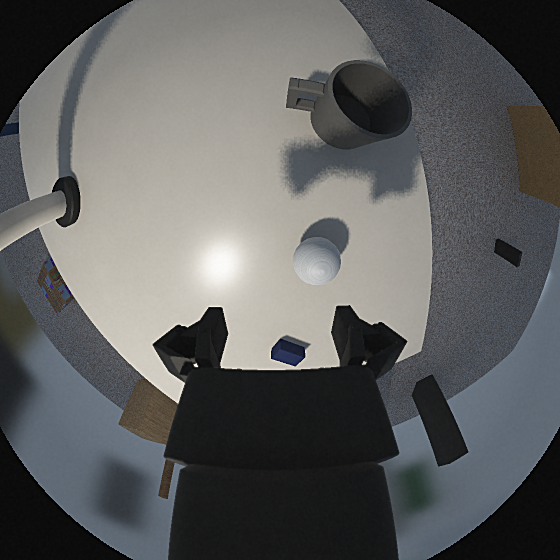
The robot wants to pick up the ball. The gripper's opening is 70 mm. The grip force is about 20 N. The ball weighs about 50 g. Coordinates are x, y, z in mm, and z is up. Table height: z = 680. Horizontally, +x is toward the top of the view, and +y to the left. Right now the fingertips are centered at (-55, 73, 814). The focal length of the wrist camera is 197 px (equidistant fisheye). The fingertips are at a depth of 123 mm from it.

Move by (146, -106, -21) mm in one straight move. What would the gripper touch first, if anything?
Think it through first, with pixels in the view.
Path of the gripper's tip: (279, 321) to (434, 116)
Height above the table: 134 mm to 113 mm
Nothing is in the way.
Answer: Nothing

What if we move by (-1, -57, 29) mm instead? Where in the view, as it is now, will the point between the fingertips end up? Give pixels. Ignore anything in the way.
(378, 352)

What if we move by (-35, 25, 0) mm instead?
(246, 355)

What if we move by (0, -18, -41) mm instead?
(301, 287)

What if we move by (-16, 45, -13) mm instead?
(220, 324)

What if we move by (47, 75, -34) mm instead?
(176, 238)

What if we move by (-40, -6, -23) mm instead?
(286, 339)

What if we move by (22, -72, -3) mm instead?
(390, 288)

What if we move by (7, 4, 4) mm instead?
(273, 317)
